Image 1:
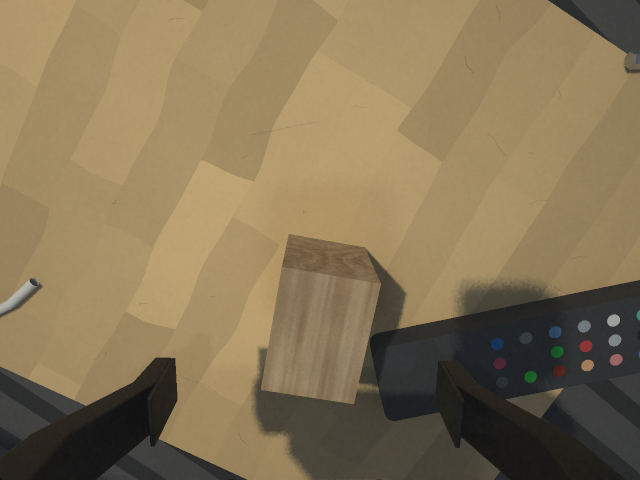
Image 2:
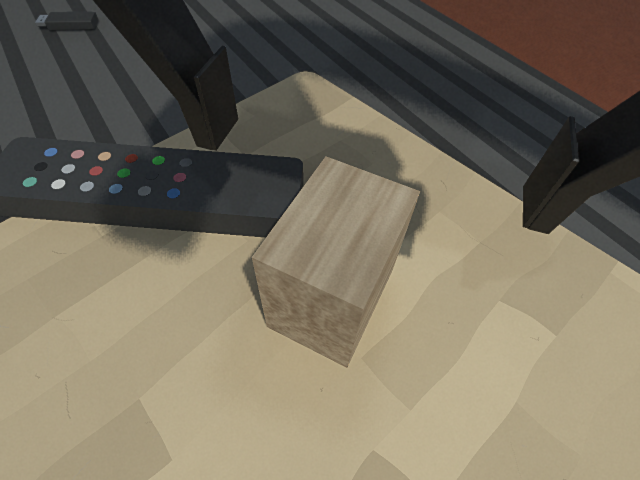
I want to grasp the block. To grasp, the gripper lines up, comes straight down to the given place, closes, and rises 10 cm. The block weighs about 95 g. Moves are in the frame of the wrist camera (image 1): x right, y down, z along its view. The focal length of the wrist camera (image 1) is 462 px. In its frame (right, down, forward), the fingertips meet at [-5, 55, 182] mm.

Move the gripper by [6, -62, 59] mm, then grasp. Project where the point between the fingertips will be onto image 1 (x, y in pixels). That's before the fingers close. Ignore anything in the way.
[321, 227]

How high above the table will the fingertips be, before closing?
14 mm

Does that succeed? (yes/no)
no
